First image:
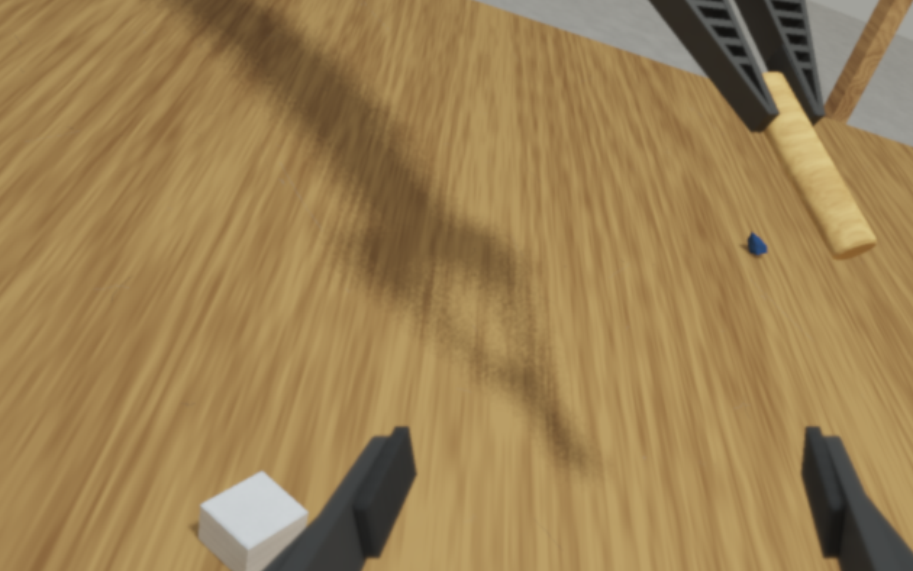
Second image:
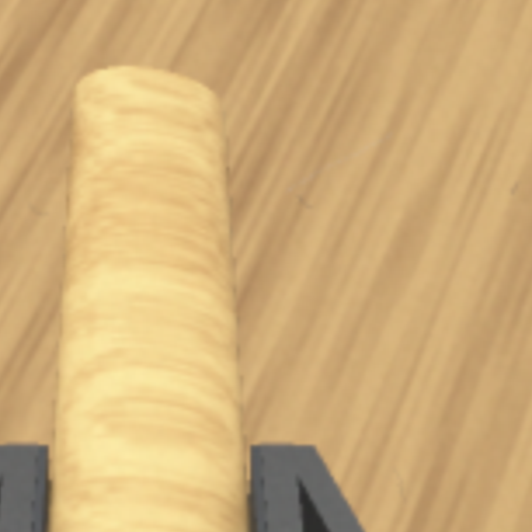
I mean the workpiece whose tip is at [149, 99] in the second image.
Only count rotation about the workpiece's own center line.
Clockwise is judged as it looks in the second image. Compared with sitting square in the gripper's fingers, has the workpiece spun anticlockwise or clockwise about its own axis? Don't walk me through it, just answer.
Clockwise
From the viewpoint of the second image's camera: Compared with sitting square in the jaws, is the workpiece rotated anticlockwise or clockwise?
Clockwise
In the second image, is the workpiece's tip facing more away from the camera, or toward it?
Away
